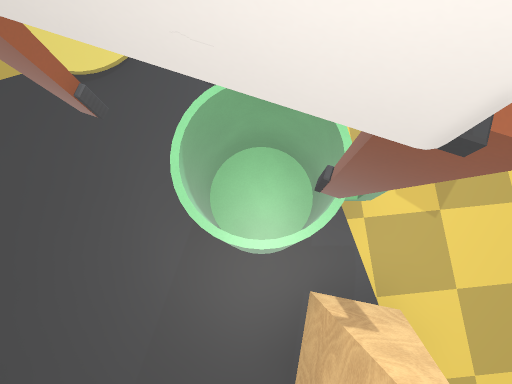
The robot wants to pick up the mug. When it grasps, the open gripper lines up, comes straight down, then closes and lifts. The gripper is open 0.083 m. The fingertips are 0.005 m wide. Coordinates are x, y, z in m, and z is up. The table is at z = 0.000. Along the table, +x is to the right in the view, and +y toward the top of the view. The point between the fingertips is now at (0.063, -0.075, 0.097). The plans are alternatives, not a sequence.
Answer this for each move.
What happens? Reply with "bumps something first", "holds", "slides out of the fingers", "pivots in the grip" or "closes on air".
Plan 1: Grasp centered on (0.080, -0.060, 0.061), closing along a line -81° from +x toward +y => bumps something first
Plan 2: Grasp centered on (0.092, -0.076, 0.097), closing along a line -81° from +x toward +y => closes on air
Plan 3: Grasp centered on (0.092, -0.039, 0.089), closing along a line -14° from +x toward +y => closes on air
